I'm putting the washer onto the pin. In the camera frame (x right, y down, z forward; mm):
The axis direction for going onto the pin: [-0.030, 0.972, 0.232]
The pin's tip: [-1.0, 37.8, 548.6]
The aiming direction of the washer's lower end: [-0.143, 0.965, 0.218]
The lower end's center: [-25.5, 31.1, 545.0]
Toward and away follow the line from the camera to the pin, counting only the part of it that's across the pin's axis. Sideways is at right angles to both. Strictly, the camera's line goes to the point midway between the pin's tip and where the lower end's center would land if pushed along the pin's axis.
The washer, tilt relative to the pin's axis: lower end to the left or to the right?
Left

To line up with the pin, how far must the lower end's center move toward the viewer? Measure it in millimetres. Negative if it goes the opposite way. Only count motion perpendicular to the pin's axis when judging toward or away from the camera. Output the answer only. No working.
-1.5

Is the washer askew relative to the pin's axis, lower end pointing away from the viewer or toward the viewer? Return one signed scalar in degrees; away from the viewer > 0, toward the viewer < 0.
-1

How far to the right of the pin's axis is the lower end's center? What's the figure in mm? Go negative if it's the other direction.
-24.7
